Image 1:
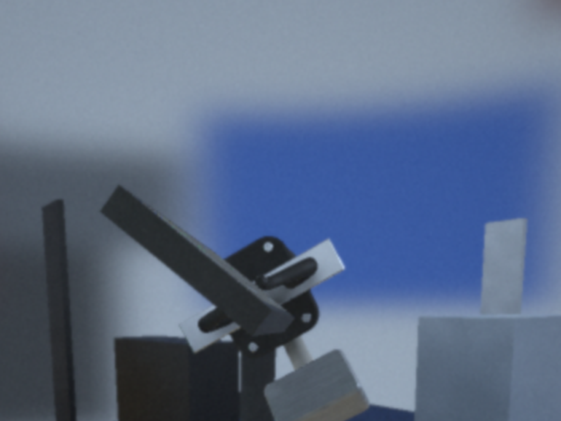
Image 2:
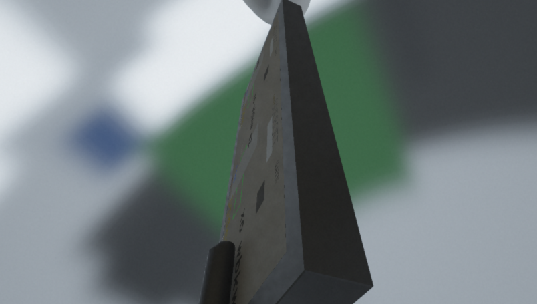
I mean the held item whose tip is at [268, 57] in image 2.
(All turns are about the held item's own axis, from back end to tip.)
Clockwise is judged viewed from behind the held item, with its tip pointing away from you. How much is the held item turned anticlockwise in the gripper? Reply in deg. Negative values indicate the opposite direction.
-22.3
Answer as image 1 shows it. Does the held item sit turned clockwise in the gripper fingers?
No
